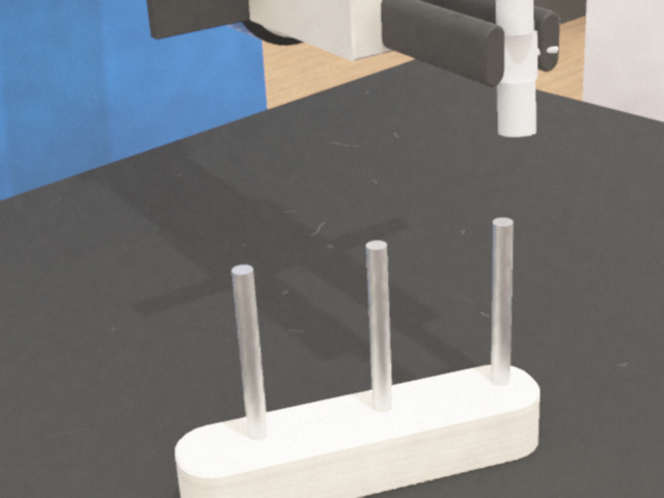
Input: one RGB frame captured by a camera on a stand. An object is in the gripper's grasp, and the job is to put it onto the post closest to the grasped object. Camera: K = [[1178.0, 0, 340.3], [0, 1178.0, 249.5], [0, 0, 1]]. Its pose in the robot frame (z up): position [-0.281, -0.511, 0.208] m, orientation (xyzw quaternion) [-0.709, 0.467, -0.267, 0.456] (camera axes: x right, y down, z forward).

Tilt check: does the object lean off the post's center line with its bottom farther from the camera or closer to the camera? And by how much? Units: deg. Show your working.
Bottom at [517, 133]
30 mm back along its center line: [515, 34]
If it were straight, that would be at [519, 37]
The difference has a component of 4.1 px farther from the camera
At about 0.96 px/mm, that's 4.1 / 0.96 = 4.3 mm
Its top leans asin(4.3 / 30) = 8° that way, so its bottom points closer to the camera
=> 8° closer

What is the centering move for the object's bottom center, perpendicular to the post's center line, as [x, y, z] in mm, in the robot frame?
[0.4, 4.2, 0.0]

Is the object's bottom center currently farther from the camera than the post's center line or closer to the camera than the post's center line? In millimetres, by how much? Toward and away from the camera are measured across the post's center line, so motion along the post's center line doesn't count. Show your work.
Bottom at [517, 133], post at [502, 222]
Gap along the axis ≈ 30.7 mm
Pushed straight on, it lands at [515, 224]
Its miss has a component of 2.2 px closer to the camera
Scale that way ≈ 1.33 px/mm
Offset = 2.2 / 1.33 = 1.7 mm
=> 1.7 mm closer

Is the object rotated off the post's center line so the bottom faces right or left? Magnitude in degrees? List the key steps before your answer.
Bottom at [517, 133]
30 mm back along its center line: [515, 34]
If it were straight, that would be at [519, 37]
The difference has a component of 3.9 px left
At about 3.42 px/mm, that's 3.9 / 3.42 = 1.1 mm
Its top leans asin(1.1 / 30) = 2° that way, so its bottom points right
=> 2° right

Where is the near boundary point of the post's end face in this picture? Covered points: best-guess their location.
[502, 226]

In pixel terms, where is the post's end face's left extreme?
[492, 221]

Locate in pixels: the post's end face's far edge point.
[503, 217]

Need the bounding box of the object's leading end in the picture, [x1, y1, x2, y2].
[498, 129, 536, 137]

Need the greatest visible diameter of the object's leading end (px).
38

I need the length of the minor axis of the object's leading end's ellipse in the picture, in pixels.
8

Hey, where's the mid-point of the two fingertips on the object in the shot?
[523, 49]

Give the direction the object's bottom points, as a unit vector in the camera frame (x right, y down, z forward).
[0.07, 0.95, 0.30]

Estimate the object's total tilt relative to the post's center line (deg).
9
